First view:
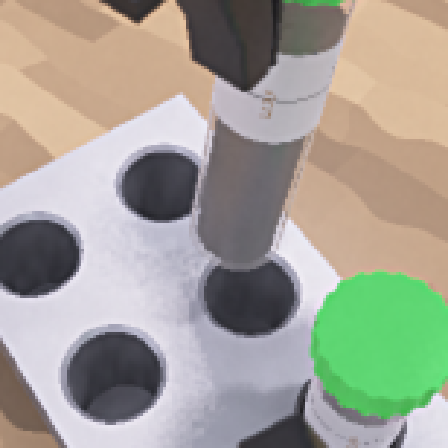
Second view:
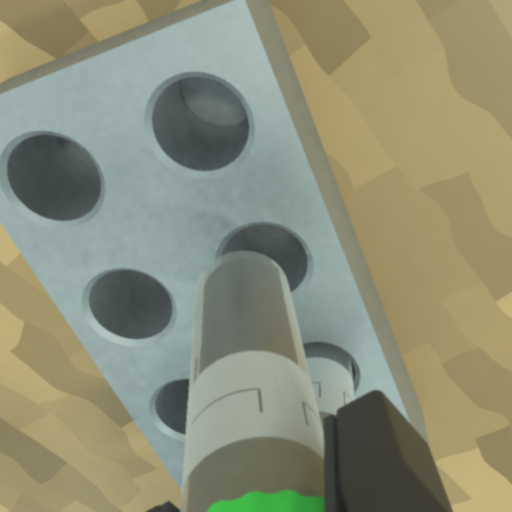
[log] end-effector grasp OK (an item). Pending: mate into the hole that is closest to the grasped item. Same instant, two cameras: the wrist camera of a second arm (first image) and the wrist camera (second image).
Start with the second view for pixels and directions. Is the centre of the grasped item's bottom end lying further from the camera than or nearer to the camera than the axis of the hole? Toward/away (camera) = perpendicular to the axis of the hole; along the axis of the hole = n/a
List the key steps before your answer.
The second view: leading end at (242, 291), hole at (264, 266)
The first view: leading end at (234, 235), hole at (249, 290)
Let g be the gap along the axis, d the offset away from the second view's camera, and s the offset to the right in the second view
s ≈ -5.5 mm
In the second view it looks 8.8 mm out along the axis: 0.51 g + 0.86 d + 0.02 s = 8.8
In the first view it looks 16.7 mm out along the axis: 0.46 g - 0.88 d + 0.15 s = 16.7
Solving: g = 27.1 mm, d = -5.7 mm
Final answer: nearer

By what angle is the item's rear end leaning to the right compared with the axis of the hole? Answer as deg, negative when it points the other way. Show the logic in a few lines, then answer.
Leading end at (242, 291)
50 mm back along its center line: (250, 387)
If it were straight, that would be at (220, 404)
The difference has a component of 26.2 px to the right
At about 4.22 px/mm, that's 26.2 / 4.22 = 6.2 mm
Its rear end leans asin(6.2 / 50) = 7° that way, so its leading end points to the left
Final answer: 7

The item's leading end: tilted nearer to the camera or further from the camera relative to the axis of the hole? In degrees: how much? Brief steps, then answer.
Leading end at (242, 291)
50 mm back along its center line: (250, 387)
If it were straight, that would be at (220, 404)
The difference has a component of 19.1 px nearer to the camera
At about 3.2 px/mm, that's 19.1 / 3.2 = 6.0 mm
Its rear end leans asin(6.0 / 50) = 7° that way, so its leading end points further from the camera
Final answer: further, 7°

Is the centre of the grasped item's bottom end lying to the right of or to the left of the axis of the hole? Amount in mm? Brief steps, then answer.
Leading end at (242, 291), hole at (264, 266)
Gap along the axis ≈ 27.4 mm
Pushed straight in, it lands at (250, 249)
Its miss has a component of 15.8 px to the left
Scale that way ≈ 2.88 px/mm
Offset = 15.8 / 2.88 = 5.5 mm
Final answer: left, 5.5 mm

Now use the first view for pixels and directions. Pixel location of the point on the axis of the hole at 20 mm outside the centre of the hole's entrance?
(252, 261)

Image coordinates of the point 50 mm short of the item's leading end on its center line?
(262, 121)

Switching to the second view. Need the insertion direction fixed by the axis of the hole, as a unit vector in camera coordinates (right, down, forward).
[0.01, -0.49, 0.87]

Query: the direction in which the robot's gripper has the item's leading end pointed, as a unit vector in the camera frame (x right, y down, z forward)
[-0.13, -0.40, 0.91]

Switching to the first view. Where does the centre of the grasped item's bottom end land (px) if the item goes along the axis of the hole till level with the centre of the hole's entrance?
(231, 276)

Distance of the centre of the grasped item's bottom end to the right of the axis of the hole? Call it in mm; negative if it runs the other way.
-6.3
